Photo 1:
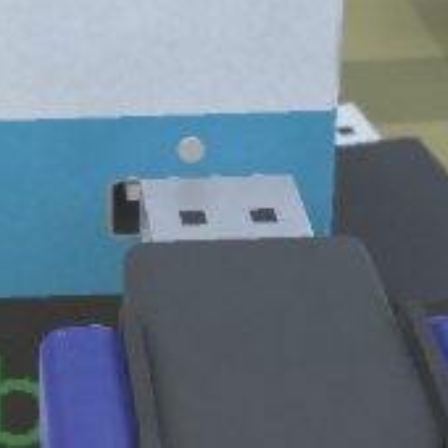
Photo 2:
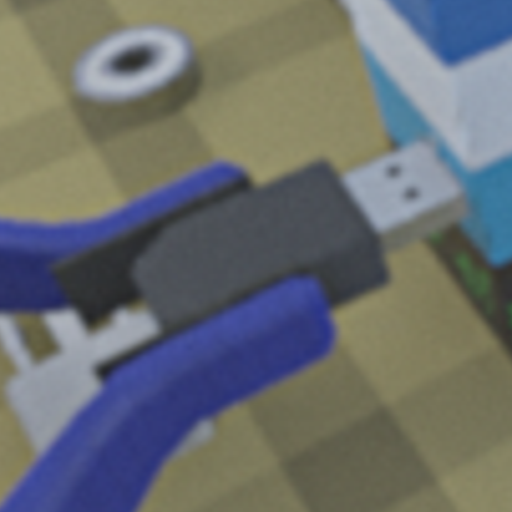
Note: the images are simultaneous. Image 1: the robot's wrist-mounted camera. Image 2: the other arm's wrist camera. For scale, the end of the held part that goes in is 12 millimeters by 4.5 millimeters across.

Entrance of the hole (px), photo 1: [189, 206]
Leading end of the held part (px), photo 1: [215, 200]
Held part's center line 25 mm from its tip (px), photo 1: [277, 414]
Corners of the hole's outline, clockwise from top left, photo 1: [112, 182], [267, 177], [265, 229], [111, 234]
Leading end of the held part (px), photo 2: [447, 176]
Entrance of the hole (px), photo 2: [442, 171]
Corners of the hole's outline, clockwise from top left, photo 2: [419, 132], [460, 183], [467, 211], [426, 159]
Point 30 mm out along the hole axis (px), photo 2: [217, 276]
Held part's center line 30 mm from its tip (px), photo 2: [219, 283]
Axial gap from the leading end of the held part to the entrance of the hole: 0.2 mm
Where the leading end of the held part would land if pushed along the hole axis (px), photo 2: [448, 176]
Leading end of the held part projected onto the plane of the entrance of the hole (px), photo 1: [214, 198]

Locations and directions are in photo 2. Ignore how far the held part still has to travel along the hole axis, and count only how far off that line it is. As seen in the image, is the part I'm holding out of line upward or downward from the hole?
downward

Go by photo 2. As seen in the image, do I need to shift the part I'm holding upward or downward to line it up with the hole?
upward

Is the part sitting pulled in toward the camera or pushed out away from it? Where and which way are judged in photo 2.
Pulled in toward the camera, 1.9 mm.

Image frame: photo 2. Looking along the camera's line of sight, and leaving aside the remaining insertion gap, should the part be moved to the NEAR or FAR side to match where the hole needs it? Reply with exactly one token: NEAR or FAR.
FAR

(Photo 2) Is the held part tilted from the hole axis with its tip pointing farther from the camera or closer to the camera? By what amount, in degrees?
0 degrees
